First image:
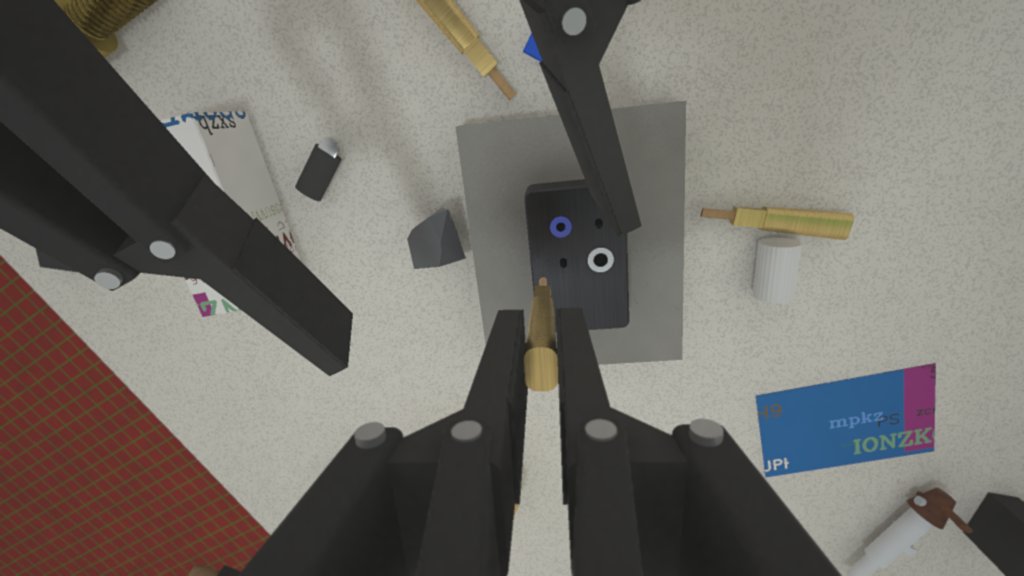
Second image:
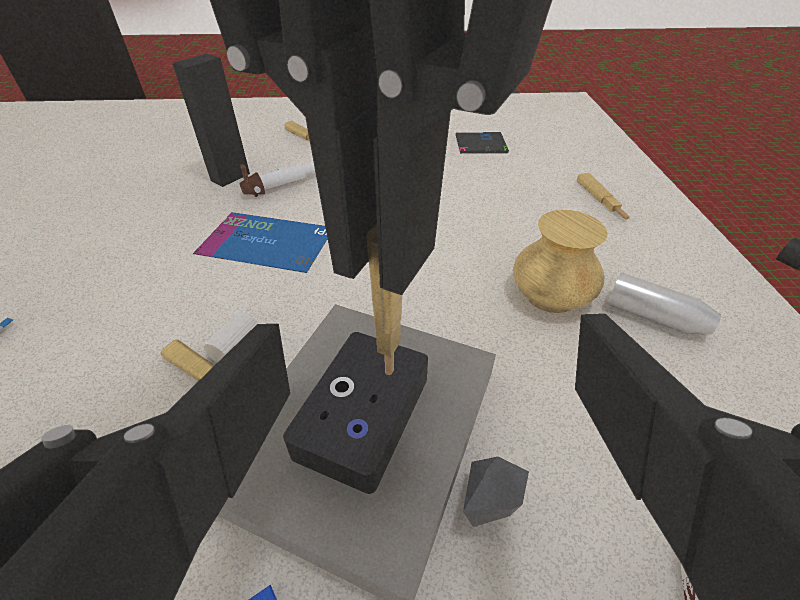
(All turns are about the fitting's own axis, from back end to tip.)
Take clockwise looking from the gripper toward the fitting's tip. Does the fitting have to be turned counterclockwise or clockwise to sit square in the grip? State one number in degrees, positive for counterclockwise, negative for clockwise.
0
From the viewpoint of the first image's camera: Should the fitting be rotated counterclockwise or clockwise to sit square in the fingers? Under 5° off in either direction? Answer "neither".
neither
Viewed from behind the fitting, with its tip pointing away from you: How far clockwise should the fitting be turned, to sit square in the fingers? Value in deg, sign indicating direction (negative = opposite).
0
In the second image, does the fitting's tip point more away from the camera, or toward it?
away
